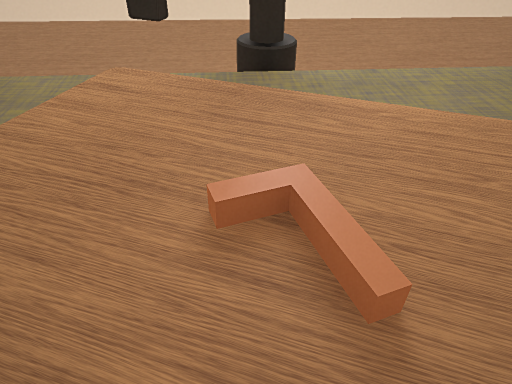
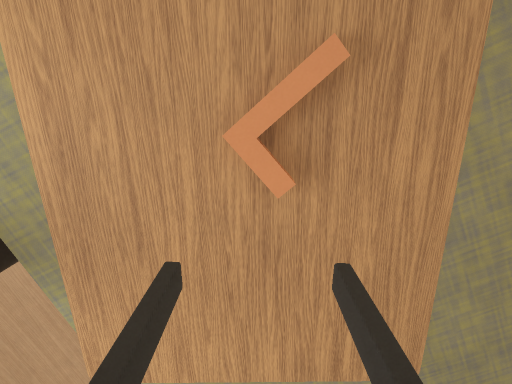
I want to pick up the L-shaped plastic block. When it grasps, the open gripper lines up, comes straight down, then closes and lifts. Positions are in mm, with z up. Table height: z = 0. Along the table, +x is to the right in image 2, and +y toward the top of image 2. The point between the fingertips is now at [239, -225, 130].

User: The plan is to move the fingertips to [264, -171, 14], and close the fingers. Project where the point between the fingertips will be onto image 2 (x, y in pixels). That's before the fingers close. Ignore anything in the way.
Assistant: [286, 144]

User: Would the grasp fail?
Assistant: Yes

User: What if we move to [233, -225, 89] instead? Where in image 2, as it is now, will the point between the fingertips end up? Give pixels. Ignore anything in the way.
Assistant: [248, 239]

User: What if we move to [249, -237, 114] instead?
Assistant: [275, 277]

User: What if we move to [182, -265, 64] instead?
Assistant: [187, 270]

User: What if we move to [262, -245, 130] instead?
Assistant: [301, 307]
